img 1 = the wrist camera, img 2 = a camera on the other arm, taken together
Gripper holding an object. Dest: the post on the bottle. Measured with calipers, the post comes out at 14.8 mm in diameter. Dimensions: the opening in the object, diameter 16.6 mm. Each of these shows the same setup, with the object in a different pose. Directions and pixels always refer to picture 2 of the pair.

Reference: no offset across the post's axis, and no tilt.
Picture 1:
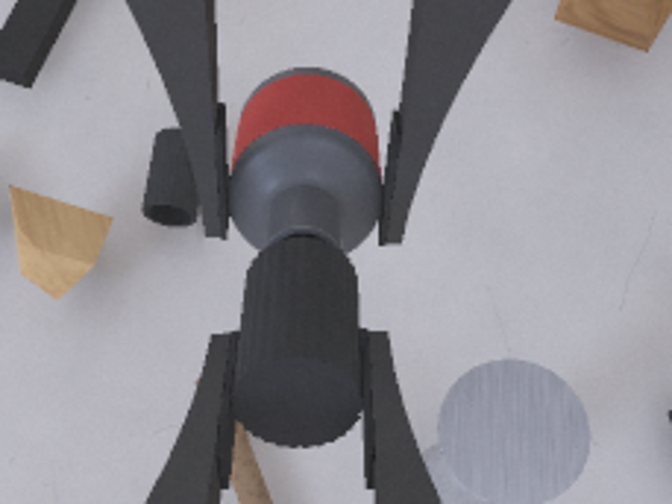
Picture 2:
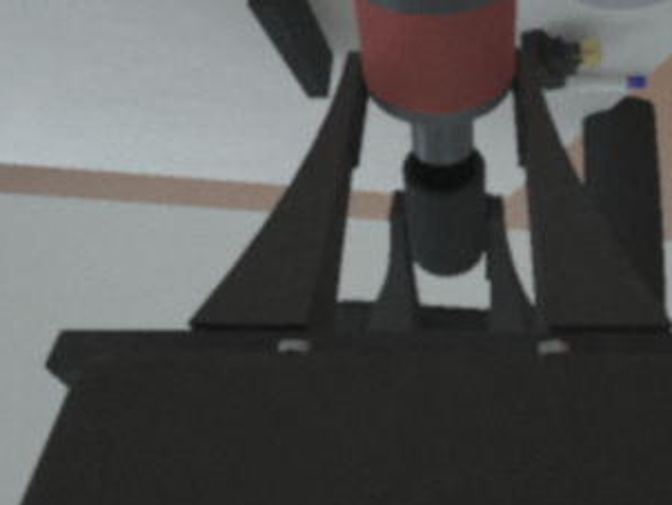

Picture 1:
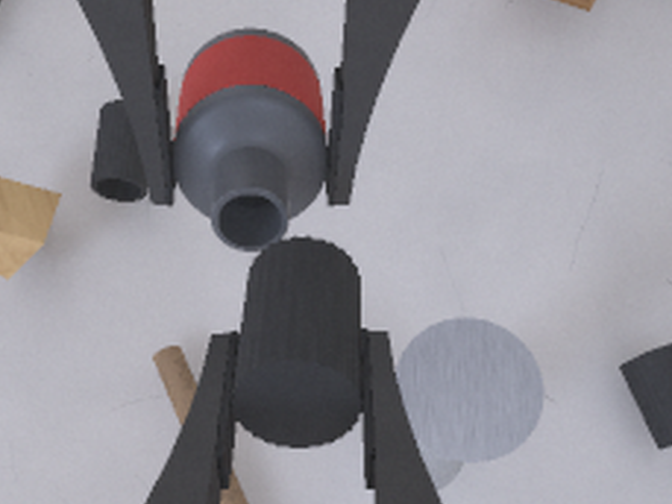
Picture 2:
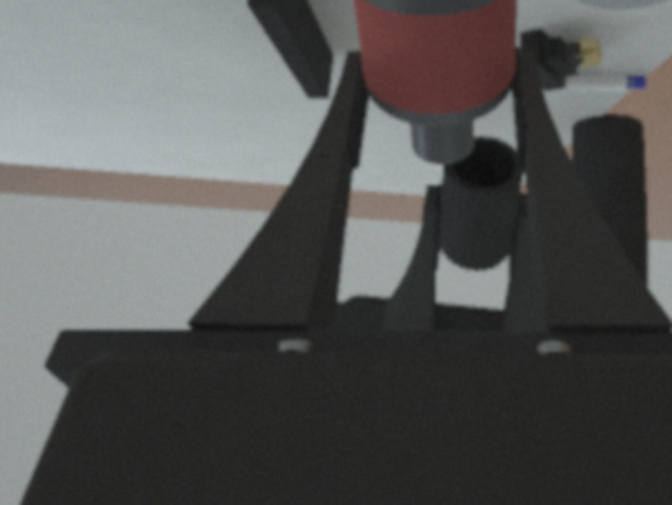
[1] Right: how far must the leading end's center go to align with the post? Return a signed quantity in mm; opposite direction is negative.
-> -10.0

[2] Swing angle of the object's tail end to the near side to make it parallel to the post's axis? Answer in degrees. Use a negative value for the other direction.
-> 0
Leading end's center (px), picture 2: [483, 163]

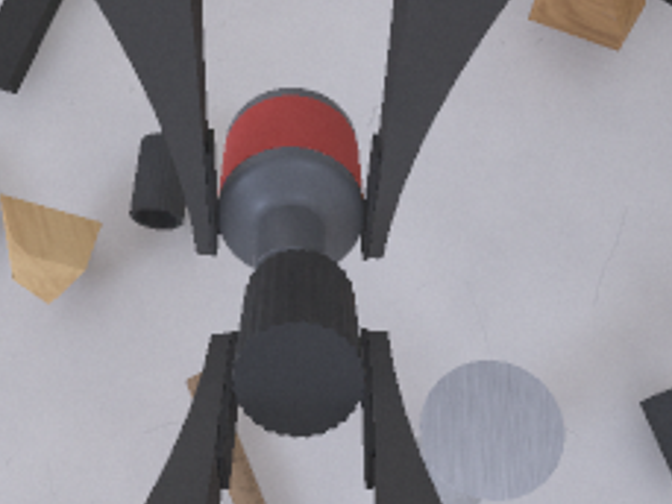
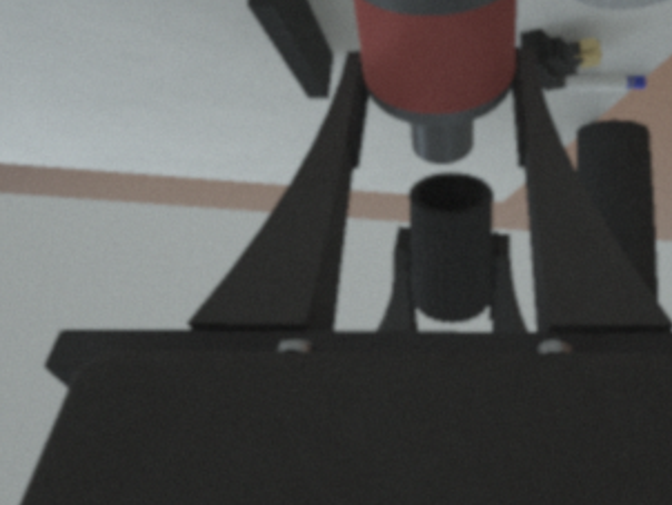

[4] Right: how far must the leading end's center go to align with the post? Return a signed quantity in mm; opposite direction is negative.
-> -1.4

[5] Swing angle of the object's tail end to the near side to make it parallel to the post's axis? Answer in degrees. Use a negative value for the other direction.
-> -17
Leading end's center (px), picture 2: [451, 192]

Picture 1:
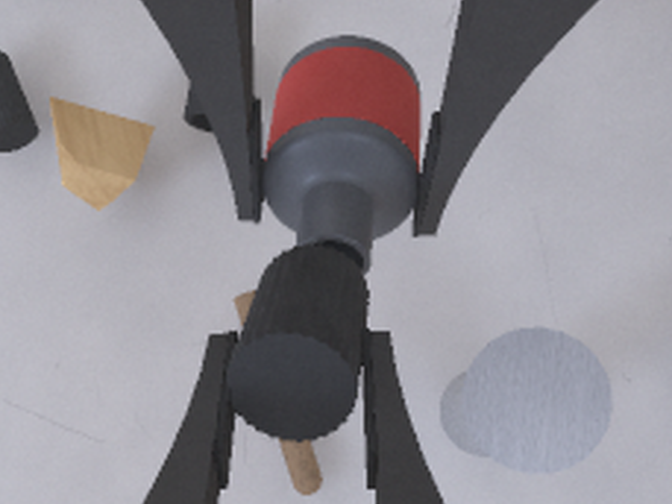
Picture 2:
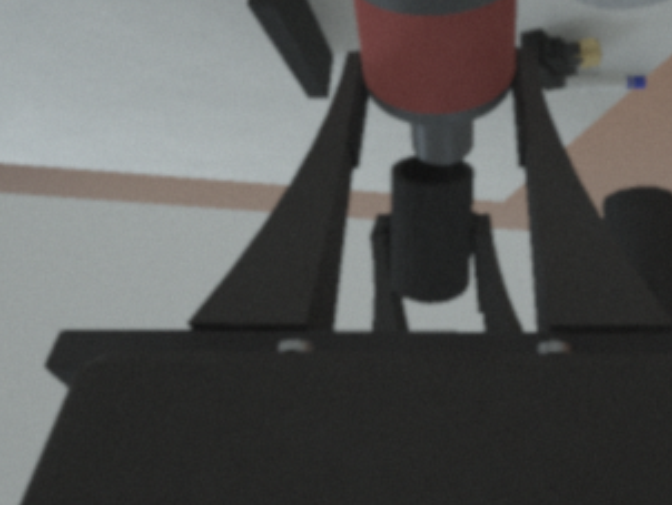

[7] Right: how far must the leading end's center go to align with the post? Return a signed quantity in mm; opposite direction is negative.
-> 2.8

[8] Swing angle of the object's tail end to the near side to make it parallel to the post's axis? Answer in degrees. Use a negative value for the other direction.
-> -22
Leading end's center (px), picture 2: [432, 169]
